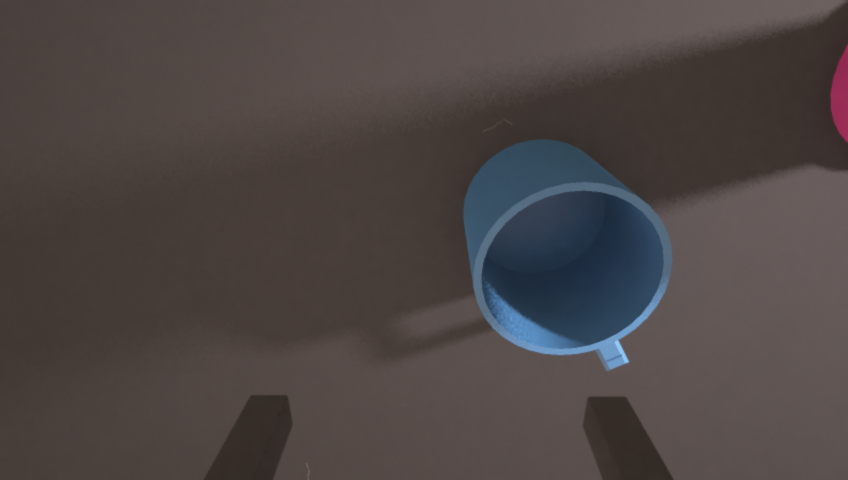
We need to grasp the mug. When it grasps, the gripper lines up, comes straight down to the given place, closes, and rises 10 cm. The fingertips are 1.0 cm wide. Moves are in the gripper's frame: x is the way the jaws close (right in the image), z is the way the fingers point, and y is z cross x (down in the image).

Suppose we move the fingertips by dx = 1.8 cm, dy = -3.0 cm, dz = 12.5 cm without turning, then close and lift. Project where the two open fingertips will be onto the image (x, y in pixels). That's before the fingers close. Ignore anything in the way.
(396, 161) and (553, 160)

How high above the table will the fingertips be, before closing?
4.2 cm

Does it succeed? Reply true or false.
false

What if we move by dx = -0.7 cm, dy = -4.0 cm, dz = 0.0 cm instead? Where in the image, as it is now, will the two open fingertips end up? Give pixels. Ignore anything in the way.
(234, 270) and (577, 269)

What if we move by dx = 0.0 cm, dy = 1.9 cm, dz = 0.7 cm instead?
(306, 443) and (568, 445)
